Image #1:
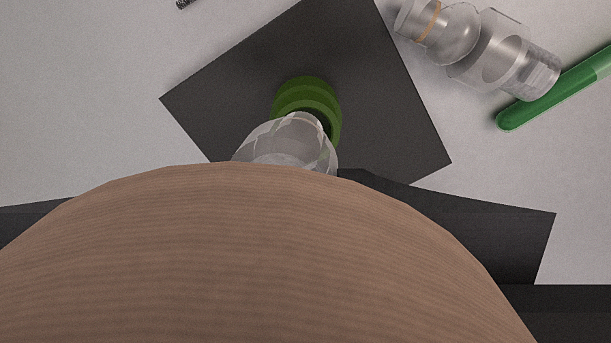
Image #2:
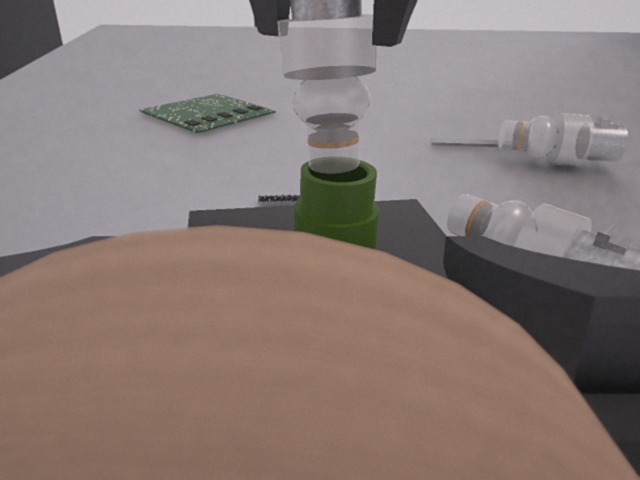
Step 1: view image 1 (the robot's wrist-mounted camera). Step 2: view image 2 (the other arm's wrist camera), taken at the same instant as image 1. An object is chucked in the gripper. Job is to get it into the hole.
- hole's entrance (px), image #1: x=305, y=133
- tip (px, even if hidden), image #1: x=300, y=132
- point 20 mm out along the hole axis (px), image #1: x=305, y=155
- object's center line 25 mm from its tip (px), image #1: x=291, y=159
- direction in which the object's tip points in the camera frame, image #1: [0.11, -0.42, 0.90]
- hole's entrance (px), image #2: x=338, y=170
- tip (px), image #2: x=334, y=165
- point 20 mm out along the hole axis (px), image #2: x=342, y=110
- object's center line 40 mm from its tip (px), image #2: x=327, y=37
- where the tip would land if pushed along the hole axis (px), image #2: x=334, y=168
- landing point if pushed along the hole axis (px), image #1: x=301, y=131

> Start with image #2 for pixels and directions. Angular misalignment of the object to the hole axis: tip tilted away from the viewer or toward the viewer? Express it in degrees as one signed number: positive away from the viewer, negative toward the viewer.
-4

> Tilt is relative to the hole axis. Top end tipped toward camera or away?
away

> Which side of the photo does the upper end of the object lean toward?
The left.
